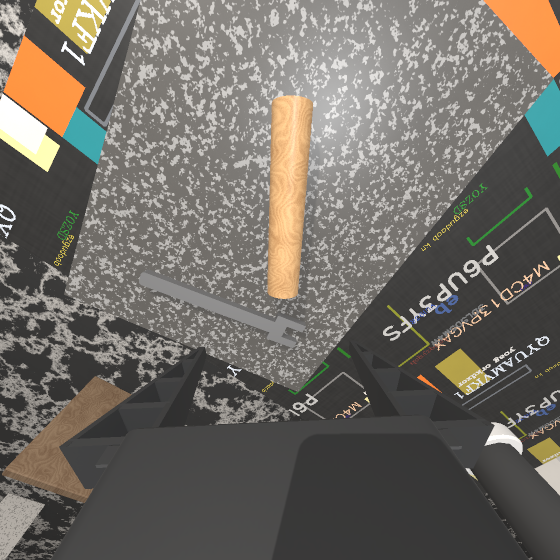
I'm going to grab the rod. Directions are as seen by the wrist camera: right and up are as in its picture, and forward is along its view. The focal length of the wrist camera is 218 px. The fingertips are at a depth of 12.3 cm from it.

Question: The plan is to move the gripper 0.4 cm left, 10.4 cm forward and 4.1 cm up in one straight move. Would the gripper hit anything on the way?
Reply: Yes.

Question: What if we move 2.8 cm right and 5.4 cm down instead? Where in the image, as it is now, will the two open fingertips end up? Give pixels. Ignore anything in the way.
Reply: (255, 447) and (398, 440)

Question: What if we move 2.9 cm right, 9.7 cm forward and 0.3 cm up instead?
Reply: (267, 316) and (347, 313)
